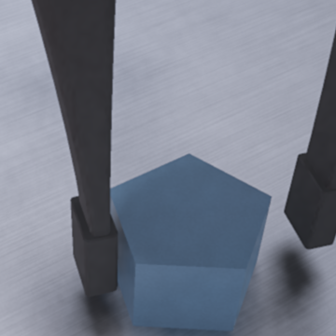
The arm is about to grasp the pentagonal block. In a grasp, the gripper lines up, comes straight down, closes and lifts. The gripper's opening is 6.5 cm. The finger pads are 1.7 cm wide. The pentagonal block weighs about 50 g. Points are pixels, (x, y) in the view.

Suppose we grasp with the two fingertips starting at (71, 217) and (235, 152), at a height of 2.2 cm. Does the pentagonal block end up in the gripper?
Yes
